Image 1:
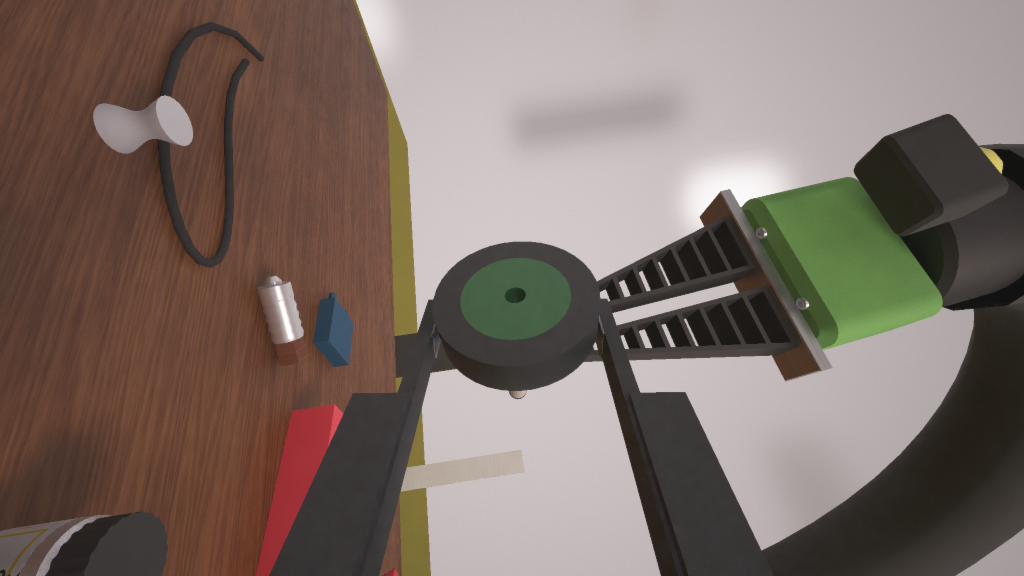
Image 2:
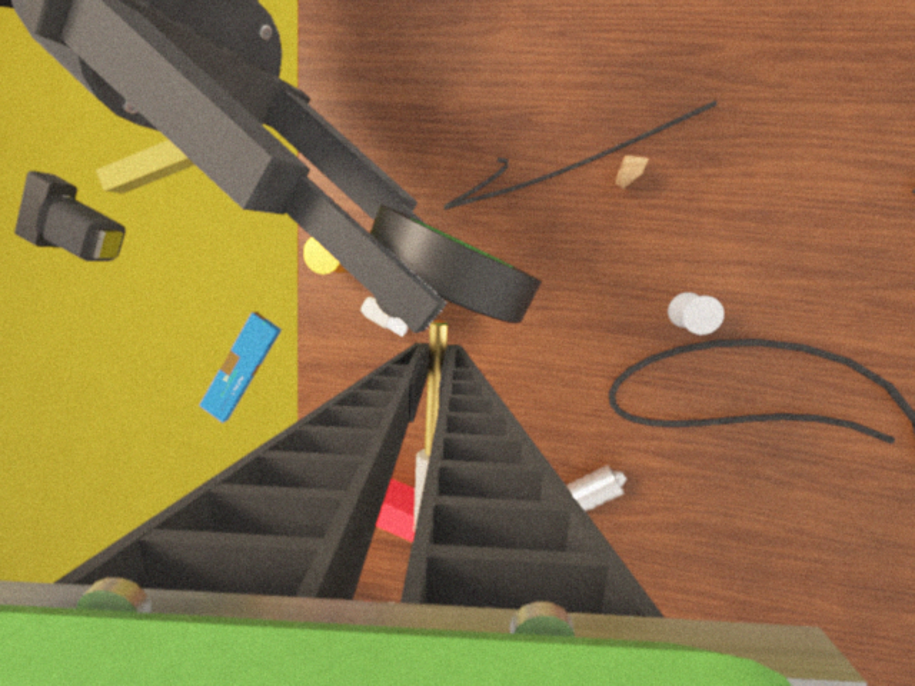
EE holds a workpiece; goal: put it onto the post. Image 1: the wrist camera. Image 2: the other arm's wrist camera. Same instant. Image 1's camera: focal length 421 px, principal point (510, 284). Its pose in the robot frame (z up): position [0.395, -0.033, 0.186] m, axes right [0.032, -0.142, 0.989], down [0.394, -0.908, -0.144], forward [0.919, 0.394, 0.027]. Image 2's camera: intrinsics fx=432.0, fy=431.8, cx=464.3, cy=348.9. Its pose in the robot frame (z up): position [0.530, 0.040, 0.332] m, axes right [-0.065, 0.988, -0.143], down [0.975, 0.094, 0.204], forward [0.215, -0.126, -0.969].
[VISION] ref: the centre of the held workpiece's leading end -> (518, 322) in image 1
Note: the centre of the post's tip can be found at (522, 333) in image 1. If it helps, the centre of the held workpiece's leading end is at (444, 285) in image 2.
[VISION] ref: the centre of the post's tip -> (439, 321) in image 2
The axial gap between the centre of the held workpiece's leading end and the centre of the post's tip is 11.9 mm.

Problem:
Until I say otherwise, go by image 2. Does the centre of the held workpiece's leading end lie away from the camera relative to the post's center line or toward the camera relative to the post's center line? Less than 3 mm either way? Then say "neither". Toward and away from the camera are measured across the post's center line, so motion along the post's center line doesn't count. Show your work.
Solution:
Image 2: leading end at (444, 285), post at (439, 321)
Image 1: leading end at (518, 322), post at (522, 333)
Let g be the gap along the axis, d the offset away from image 2's camera, and s the offset to the right in image 2
s ≈ 1.1 mm
In image 2 it looks 11.9 mm out along the axis: 0.98 g + 0.19 d = 11.9
In image 1 it looks -1.9 mm across the axis (right is positive): -0.91 d - 0.42 s = -1.9
Solving: g = 11.8 mm, d = 1.6 mm
Answer: neither

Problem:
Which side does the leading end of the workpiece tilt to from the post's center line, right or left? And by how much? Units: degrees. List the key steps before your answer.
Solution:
Leading end at (444, 285)
10 mm back along its center line: (457, 257)
If it were straight, that would be at (446, 254)
The difference has a component of 11.3 px right
At about 3.1 px/mm, that's 11.3 / 3.1 = 3.6 mm
Its back end leans asin(3.6 / 10) = 21° that way, so its leading end points left
Answer: Left, 21°

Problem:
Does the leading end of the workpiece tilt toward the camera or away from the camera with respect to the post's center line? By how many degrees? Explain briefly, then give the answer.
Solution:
If it were straight, the workpiece would be seen about 84° from end-on
It's seen about 83° from end-on
Its back end leans 84 - 83 = 1° toward the camera, so its leading end points away from the camera
Answer: Away, 1°
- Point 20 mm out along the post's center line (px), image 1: (524, 316)
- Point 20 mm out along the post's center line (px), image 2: (442, 260)
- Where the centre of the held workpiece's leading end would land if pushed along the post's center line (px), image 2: (442, 320)
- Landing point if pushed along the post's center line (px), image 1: (518, 332)

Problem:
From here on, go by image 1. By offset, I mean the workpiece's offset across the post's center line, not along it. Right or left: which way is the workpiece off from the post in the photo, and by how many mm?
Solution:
Left, 1.9 mm

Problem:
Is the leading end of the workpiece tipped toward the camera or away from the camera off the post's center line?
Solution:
Toward

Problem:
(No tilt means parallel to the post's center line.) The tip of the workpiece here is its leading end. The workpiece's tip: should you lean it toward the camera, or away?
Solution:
away
